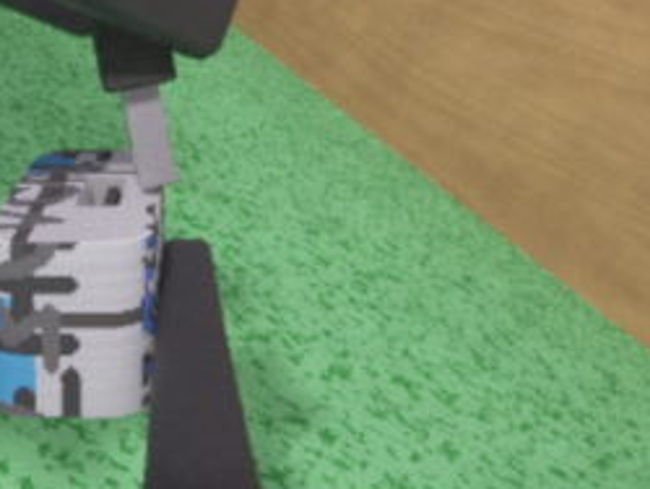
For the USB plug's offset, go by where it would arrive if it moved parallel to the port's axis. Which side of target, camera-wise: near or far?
Far.
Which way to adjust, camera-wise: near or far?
Near.
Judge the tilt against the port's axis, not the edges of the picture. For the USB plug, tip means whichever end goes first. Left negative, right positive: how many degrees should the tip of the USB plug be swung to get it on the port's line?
-10°
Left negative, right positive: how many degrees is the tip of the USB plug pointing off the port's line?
10°
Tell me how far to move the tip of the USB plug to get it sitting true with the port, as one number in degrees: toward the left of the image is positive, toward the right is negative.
10°
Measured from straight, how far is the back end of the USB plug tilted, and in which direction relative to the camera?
4°, away from the camera
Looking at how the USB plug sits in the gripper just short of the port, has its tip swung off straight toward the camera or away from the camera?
Its tip has swung 4° toward the camera.
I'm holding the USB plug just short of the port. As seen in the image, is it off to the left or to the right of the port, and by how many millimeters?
To the right, 6.3 mm
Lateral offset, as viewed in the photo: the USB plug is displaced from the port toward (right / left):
Right
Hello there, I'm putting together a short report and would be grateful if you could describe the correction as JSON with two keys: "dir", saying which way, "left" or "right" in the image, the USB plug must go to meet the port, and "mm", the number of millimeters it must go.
{"dir": "left", "mm": 6.3}
